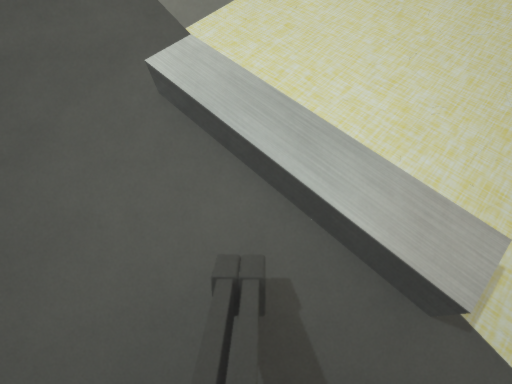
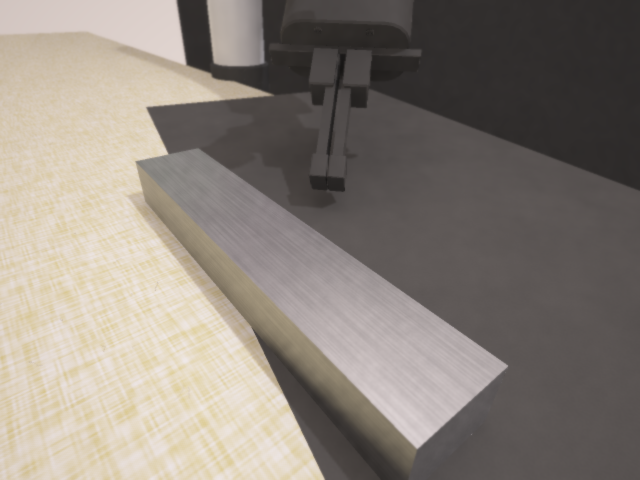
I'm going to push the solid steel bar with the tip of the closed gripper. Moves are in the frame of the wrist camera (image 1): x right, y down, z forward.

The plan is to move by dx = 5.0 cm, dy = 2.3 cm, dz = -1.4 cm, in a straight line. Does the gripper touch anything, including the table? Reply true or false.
false

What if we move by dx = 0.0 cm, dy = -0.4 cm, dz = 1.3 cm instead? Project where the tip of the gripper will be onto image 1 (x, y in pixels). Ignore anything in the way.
(243, 258)
